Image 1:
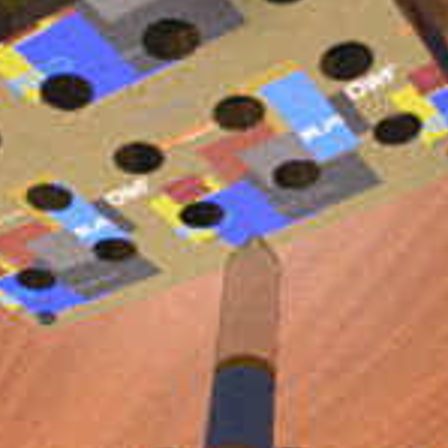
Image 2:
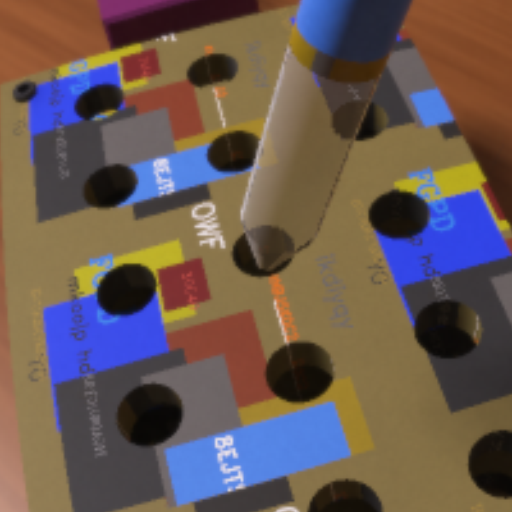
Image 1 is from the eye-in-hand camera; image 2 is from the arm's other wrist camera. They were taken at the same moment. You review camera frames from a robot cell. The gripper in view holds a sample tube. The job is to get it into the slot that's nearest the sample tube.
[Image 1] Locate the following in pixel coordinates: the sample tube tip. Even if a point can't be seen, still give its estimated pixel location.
(255, 238)
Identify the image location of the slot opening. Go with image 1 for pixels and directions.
(238, 113)
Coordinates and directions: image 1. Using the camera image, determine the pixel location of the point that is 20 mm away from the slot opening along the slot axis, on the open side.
(247, 199)
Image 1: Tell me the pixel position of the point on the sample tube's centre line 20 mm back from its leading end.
(249, 320)
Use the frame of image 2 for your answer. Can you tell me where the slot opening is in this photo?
(299, 371)
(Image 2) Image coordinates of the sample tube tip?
(266, 263)
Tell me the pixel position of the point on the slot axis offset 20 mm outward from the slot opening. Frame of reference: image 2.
(282, 294)
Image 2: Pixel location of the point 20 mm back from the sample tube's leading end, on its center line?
(306, 140)
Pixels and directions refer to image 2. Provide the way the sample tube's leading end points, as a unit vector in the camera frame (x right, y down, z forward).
[-0.32, 0.55, 0.77]
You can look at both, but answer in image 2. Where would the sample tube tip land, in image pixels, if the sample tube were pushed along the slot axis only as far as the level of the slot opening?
(292, 375)
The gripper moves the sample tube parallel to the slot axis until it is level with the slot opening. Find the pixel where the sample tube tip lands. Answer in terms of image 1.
(243, 115)
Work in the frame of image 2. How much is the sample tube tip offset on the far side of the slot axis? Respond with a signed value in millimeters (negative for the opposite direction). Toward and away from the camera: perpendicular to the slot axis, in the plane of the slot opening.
-0.4
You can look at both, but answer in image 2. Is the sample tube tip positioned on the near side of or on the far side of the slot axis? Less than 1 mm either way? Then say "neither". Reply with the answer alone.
neither
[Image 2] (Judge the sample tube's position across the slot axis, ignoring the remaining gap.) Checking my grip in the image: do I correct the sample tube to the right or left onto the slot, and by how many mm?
Right, 1.1 mm
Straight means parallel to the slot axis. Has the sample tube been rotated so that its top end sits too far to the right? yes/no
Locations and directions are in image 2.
yes
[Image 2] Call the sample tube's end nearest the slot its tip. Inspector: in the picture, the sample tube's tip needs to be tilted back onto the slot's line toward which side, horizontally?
Right
